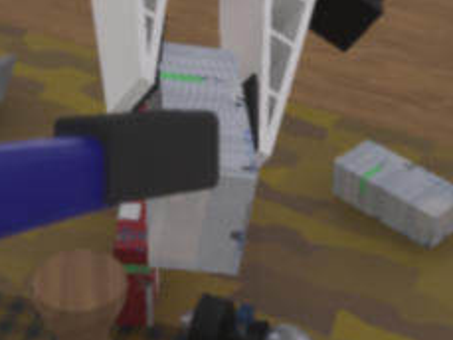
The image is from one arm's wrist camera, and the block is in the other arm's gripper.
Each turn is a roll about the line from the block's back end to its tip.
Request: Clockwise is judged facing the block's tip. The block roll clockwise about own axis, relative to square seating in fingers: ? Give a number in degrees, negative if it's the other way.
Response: -27.4
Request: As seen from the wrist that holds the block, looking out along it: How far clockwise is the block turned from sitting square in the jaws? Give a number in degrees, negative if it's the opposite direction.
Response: 27.4
